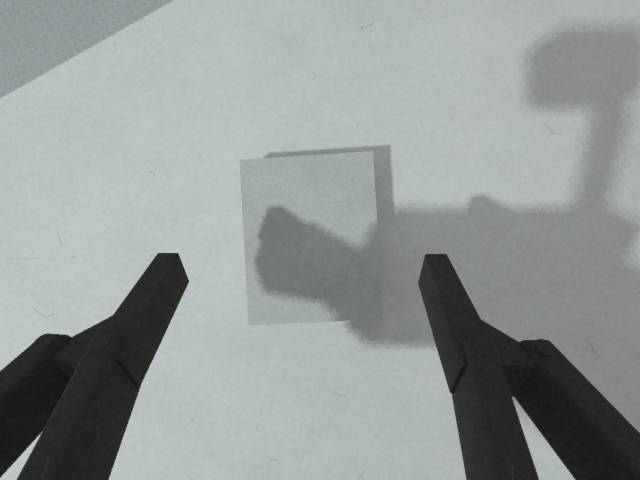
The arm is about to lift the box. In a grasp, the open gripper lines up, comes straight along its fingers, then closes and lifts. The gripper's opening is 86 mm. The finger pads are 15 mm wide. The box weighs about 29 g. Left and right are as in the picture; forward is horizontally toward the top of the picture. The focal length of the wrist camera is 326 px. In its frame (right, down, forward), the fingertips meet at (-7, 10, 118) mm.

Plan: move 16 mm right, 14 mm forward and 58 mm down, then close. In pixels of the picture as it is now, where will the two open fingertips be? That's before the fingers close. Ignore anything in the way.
(260, 233) and (420, 234)

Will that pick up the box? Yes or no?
No

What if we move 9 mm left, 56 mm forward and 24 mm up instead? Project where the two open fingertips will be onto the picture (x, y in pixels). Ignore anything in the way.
(118, 82) and (412, 79)

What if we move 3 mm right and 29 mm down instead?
(218, 263) and (409, 264)

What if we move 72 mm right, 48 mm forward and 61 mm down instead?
(363, 173) and (522, 172)

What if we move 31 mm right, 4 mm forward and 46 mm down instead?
(285, 254) and (458, 255)
